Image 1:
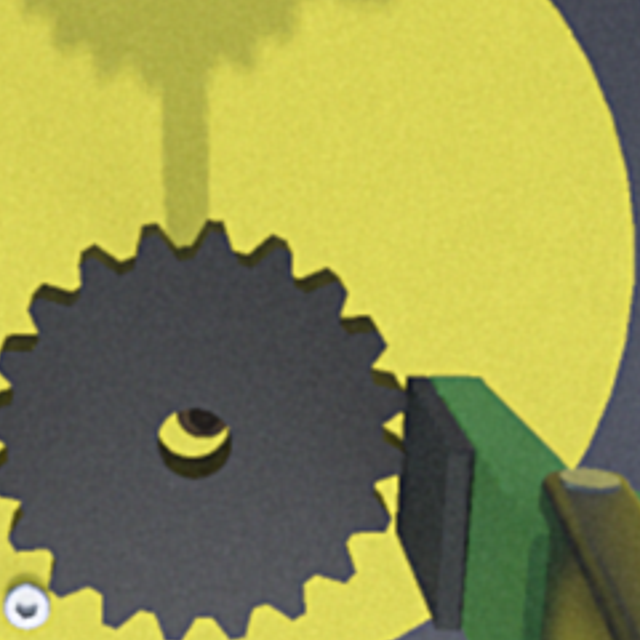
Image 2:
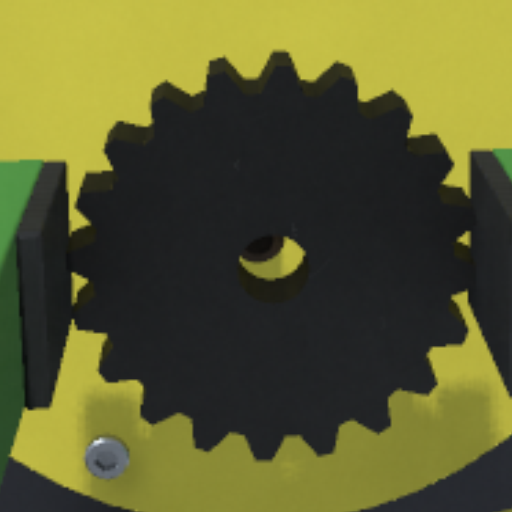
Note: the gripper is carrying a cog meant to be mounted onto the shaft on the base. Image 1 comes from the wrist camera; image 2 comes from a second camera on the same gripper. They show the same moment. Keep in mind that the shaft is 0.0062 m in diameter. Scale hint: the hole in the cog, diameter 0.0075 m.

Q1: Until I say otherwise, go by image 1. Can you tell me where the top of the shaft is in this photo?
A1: [204, 415]

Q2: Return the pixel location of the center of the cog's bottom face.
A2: [192, 421]

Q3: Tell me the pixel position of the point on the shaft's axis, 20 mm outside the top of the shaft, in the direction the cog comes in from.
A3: [212, 476]

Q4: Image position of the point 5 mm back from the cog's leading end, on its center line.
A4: [194, 436]

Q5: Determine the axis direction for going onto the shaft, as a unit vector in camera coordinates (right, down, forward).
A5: [0.01, -0.22, 0.98]

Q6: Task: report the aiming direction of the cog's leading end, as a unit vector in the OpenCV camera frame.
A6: [0.01, -0.22, 0.98]

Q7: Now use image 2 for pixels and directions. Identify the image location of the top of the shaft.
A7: [257, 239]

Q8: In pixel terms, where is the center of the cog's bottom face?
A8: [270, 246]

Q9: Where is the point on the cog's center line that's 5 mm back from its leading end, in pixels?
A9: [272, 261]

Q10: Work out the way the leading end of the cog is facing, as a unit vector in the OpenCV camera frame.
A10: [0.01, -0.22, 0.98]

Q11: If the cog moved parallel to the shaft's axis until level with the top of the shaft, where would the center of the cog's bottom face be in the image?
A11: [270, 239]

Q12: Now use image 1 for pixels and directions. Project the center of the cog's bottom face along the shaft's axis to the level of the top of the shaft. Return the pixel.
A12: [191, 415]

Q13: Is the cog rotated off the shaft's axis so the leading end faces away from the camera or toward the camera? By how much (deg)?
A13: 0°

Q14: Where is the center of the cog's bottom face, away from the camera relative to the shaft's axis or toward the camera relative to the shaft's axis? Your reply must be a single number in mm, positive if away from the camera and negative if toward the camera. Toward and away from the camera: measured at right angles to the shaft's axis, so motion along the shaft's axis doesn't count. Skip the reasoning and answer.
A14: -0.2
